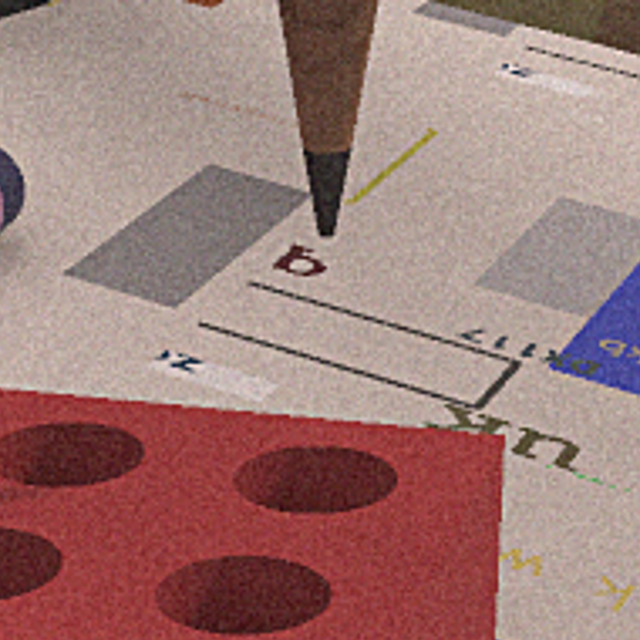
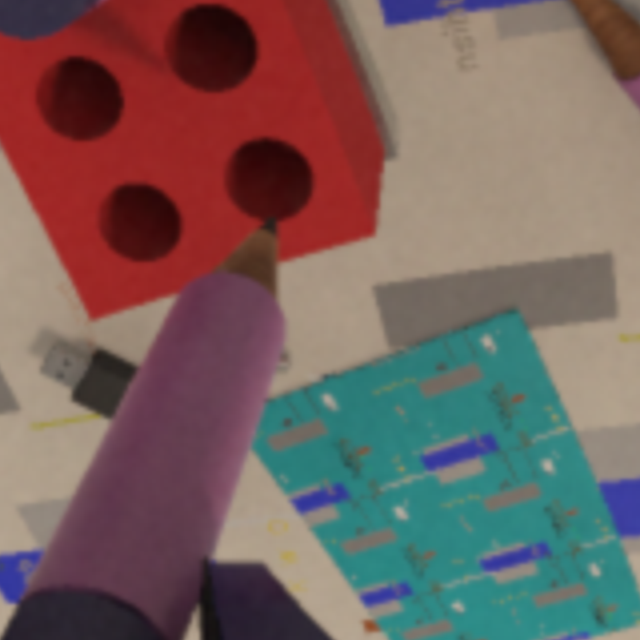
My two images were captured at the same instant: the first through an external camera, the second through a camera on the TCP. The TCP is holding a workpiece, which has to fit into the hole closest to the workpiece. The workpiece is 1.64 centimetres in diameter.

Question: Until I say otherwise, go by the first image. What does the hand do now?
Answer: Swing the workpiece's tail end 2.7° away from the viewer, pivoting on its leading end. Shift the workpiece 0.9 mm to the left and 4.0 mm toward the viewer. Then guide it straight in.
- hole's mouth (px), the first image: (314, 479)
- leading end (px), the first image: (326, 234)
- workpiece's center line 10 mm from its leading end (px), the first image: (327, 137)
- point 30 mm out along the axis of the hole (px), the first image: (317, 195)
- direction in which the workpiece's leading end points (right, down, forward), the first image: [0.05, 0.81, 0.58]
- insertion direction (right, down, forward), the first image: [0.05, 0.84, 0.54]
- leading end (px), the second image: (272, 221)
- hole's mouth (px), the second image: (268, 180)
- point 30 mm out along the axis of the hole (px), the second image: (245, 241)
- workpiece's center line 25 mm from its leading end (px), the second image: (244, 287)
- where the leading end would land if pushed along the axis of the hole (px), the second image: (288, 173)
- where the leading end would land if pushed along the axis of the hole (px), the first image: (323, 463)
